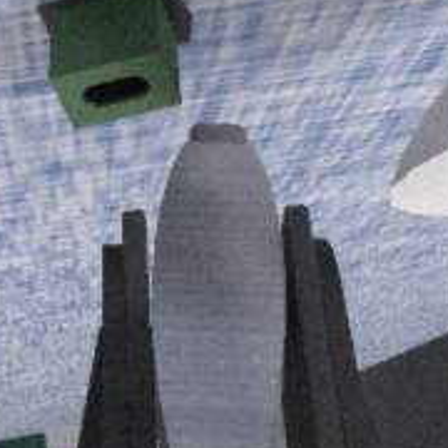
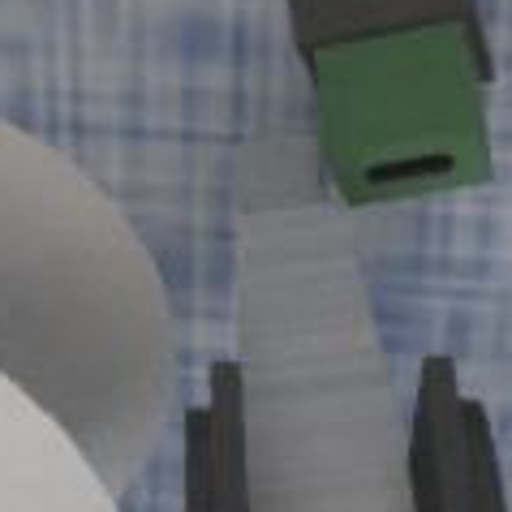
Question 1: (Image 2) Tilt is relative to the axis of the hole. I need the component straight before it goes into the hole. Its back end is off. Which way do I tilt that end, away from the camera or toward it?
Toward the camera.

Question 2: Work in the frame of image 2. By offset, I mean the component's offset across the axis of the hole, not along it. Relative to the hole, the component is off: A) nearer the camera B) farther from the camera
A

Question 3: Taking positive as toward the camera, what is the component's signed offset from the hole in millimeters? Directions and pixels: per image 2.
+8.4 mm

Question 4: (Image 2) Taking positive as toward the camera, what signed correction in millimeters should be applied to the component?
-8.4 mm

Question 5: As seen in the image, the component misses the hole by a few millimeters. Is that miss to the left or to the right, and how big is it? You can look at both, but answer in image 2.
To the left, 11.8 mm

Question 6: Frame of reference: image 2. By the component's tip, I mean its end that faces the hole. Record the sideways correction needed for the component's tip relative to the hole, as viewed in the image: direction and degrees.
Right, 3°
